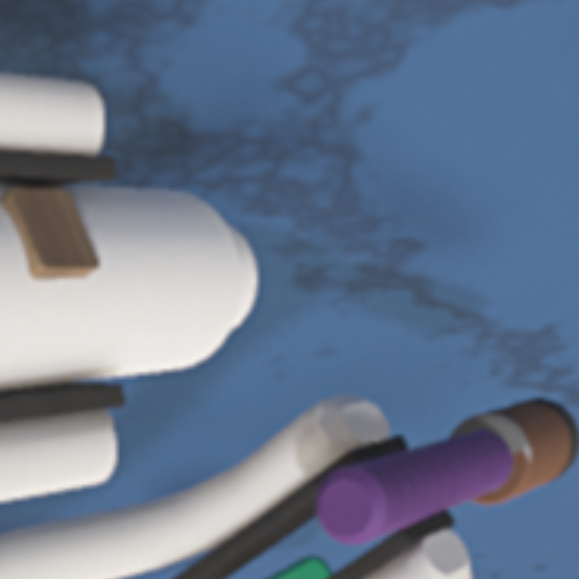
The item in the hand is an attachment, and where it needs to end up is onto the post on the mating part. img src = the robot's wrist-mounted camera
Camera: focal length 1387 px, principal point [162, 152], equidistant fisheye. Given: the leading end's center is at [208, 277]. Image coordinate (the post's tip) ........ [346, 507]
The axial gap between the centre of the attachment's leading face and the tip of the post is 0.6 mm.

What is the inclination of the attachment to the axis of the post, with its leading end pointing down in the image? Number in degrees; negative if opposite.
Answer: -1.1
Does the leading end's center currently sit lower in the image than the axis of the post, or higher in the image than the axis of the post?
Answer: Higher
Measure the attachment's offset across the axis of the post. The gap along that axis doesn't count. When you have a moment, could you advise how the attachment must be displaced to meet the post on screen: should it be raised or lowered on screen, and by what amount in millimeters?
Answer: Lowered, 29 mm
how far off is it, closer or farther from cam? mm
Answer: farther, 13 mm
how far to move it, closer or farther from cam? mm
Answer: closer, 13 mm
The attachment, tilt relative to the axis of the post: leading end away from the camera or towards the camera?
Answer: Towards
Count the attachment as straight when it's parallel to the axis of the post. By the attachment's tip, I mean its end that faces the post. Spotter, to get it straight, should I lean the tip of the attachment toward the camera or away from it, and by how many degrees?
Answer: Away from the camera, 4.3°
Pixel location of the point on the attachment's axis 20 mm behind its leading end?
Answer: [100, 281]
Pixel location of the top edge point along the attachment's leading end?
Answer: [200, 219]
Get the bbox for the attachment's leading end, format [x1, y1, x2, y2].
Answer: [161, 219, 257, 335]
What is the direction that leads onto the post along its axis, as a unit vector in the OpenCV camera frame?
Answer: [0.54, 0.08, 0.84]
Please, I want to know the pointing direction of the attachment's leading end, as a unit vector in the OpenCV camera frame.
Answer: [0.60, 0.05, 0.80]
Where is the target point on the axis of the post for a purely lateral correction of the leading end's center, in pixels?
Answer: [343, 508]
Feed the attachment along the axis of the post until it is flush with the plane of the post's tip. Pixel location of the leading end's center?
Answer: [211, 277]
